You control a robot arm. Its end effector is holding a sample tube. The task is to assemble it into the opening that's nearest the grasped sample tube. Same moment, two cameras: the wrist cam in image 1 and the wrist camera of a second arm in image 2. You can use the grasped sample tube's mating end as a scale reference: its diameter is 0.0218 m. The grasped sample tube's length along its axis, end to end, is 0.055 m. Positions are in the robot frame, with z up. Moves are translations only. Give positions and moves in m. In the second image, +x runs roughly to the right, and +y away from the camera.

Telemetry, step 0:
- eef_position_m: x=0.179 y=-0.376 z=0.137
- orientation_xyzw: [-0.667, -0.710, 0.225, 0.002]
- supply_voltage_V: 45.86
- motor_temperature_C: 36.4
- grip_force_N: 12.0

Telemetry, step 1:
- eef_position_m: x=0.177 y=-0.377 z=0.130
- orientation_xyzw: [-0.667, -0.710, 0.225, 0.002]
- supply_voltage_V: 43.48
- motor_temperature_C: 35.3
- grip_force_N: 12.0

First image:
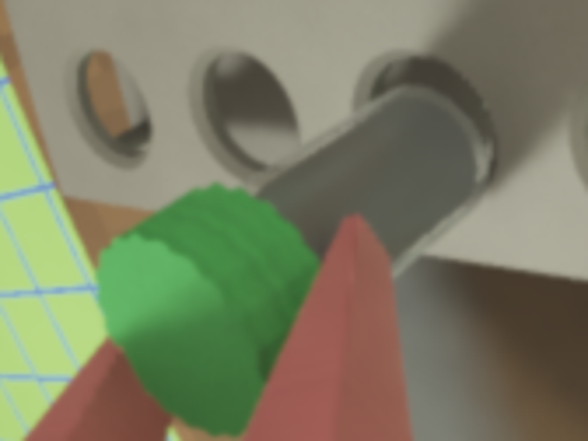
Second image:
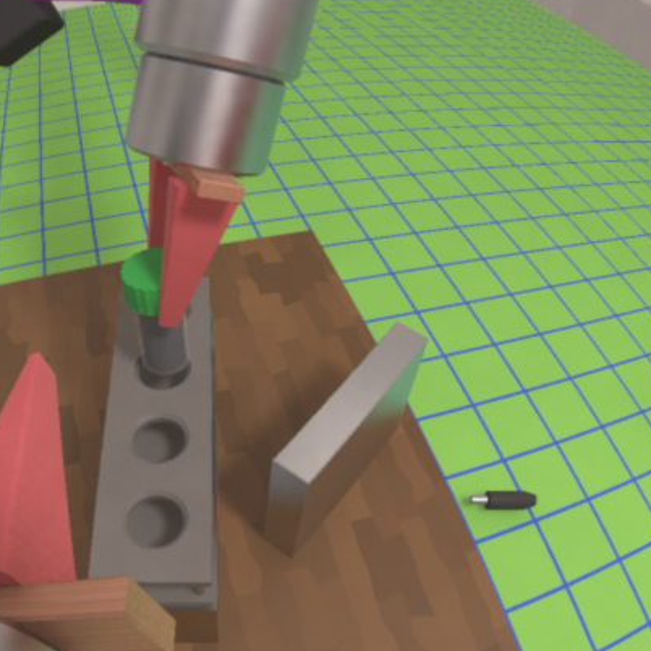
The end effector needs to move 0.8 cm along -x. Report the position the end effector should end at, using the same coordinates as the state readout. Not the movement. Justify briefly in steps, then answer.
Now at x=0.177 y=-0.377 z=0.130
Move by x=-0.008 y=0.000 z=0.000
x: 0.177 - 0.008 = 0.169
y: -0.377 + 0.000 = -0.377
z: 0.130 + 0.000 = 0.130
Answer: x=0.169 y=-0.377 z=0.130
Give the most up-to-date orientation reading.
[-0.667, -0.710, 0.225, 0.002]
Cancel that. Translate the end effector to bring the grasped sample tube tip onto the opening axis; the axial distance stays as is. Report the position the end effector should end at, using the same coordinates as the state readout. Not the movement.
x=0.175 y=-0.380 z=0.130
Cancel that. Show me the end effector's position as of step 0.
x=0.179 y=-0.376 z=0.137
